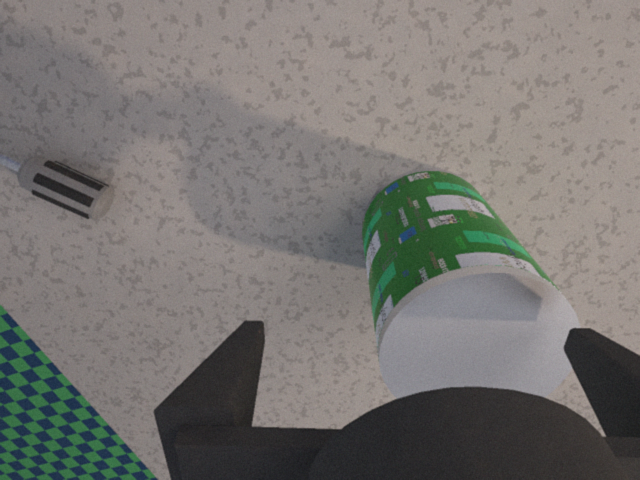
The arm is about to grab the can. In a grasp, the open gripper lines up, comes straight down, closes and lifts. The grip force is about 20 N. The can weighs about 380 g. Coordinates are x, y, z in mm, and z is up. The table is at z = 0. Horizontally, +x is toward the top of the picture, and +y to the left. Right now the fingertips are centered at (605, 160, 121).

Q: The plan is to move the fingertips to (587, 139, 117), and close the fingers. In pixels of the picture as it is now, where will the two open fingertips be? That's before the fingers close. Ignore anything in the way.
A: (327, 362) and (607, 369)

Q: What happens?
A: The fingers miss it, and close on air.

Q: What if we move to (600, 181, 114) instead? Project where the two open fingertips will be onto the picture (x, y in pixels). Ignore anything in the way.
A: (208, 328) and (491, 334)

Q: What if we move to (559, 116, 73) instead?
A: (375, 341) and (584, 345)

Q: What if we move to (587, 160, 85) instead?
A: (279, 306) and (514, 311)
